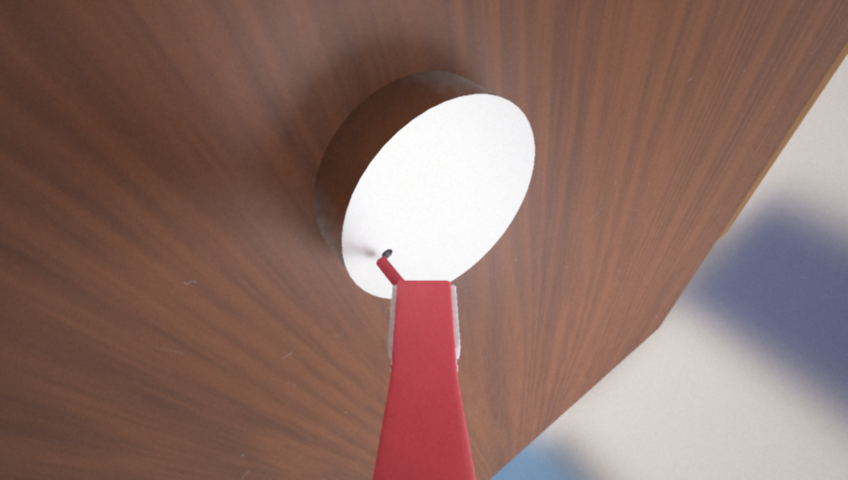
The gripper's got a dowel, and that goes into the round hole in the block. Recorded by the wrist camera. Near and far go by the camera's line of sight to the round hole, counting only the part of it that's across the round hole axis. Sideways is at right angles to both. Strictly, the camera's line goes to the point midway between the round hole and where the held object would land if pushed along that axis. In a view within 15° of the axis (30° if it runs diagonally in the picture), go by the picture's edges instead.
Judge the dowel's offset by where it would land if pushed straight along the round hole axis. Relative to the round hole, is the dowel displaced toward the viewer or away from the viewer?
Toward the viewer
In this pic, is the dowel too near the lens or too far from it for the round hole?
Too near
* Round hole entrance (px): (387, 253)
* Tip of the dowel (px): (381, 261)
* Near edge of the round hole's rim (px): (384, 250)
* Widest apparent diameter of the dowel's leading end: 13 px
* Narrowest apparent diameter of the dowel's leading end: 8 px
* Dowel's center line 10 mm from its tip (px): (396, 280)
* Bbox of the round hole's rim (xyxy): [381, 248, 393, 259]
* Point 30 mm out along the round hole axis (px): (436, 312)
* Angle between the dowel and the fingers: 34.0 degrees
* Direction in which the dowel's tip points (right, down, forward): [-0.56, -0.58, 0.60]
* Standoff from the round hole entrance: 2.5 mm
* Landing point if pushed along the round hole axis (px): (377, 257)
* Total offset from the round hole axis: 3.7 mm
